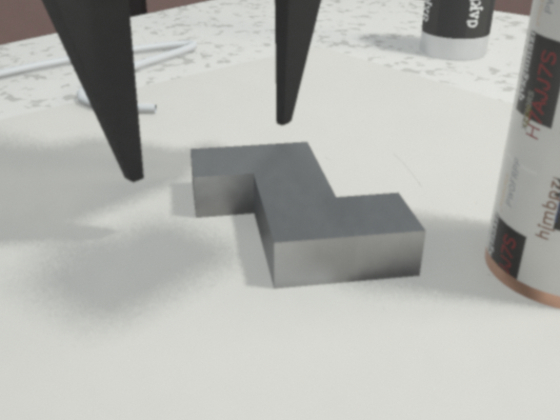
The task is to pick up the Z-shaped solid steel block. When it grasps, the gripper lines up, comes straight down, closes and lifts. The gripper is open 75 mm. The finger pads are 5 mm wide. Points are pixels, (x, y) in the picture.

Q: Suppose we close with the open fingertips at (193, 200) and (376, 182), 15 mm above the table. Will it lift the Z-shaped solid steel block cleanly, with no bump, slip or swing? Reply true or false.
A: true
